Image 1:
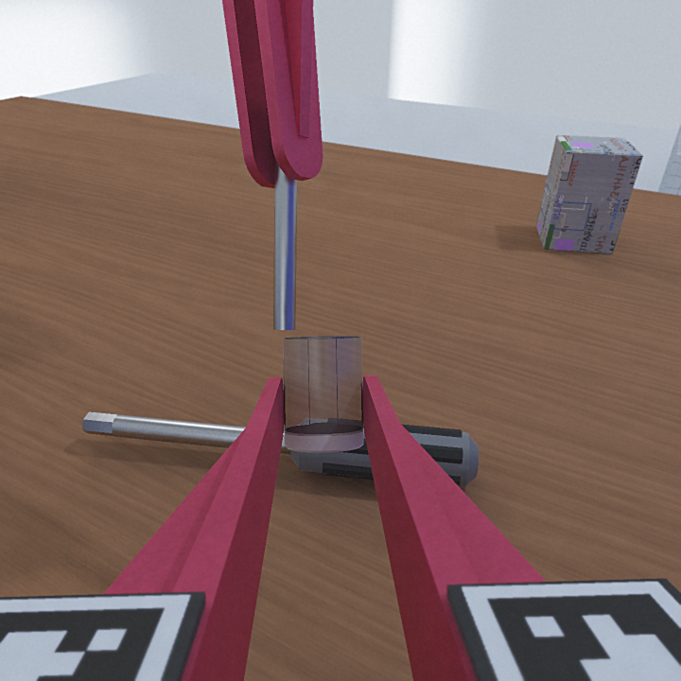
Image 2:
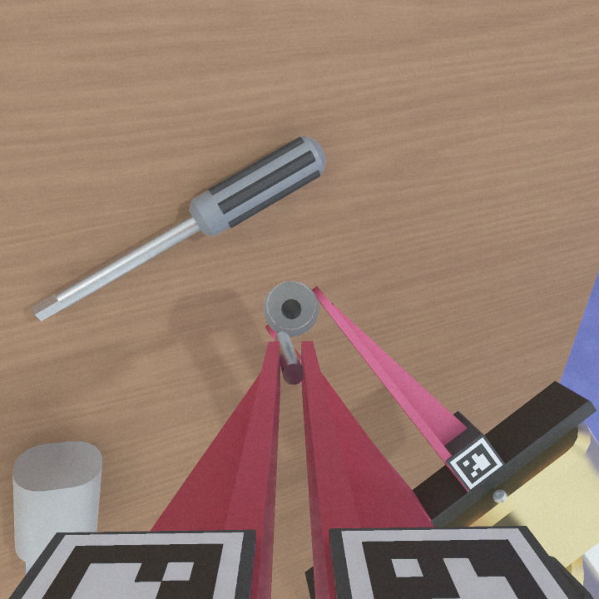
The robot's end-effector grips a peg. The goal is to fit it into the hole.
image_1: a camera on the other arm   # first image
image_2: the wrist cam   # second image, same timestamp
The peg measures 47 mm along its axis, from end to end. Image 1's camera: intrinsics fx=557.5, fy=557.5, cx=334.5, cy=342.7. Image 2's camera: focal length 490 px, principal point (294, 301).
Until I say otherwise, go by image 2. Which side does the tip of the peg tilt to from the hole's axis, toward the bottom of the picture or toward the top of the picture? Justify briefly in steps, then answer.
Tip at (282, 339)
30 mm back along its center line: (288, 358)
If it were straight, that would be at (280, 354)
The difference has a component of 4.2 px toward the bottom of the picture
At about 3.94 px/mm, that's 4.2 / 3.94 = 1.1 mm
Its tail end leans asin(1.1 / 30) = 2° that way, so its tip points toward the top of the picture
Answer: Up
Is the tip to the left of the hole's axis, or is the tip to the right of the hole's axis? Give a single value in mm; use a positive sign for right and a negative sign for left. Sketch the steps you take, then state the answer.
Tip at (282, 339), hole at (291, 309)
Gap along the axis ≈ 1.7 mm
Pushed straight in, it lands at (282, 338)
Its miss has a component of 9.1 px left
Scale that way ≈ 3.17 px/mm
Offset = 9.1 / 3.17 = 2.9 mm
Answer: -2.9
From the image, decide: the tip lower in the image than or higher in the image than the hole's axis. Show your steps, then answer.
Tip at (282, 339), hole at (291, 309)
Gap along the axis ≈ 1.7 mm
Pushed straight in, it lands at (282, 338)
Its miss has a component of 29.2 px toward the bottom of the picture
Scale that way ≈ 3.16 px/mm
Offset = 29.2 / 3.16 = 9.2 mm
Answer: Lower
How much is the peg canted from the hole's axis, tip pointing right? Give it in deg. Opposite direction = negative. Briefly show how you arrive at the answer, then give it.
Tip at (282, 339)
30 mm back along its center line: (288, 358)
If it were straight, that would be at (280, 354)
The difference has a component of 8.1 px right
At about 3.97 px/mm, that's 8.1 / 3.97 = 2.0 mm
Its tail end leans asin(2.0 / 30) = 4° that way, so its tip points left
Answer: -4
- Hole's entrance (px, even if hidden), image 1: (322, 337)
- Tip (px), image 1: (284, 329)
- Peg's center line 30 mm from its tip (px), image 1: (286, 186)
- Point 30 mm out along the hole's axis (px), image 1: (319, 203)
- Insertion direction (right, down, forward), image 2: [-0.01, -0.05, 1.00]
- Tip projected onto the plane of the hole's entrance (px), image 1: (284, 337)
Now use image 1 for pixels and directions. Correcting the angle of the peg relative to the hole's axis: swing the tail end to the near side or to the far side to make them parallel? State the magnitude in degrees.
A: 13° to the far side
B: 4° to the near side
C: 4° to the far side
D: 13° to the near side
C
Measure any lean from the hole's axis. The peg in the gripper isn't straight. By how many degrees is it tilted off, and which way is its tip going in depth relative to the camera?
4°, tip away from the camera
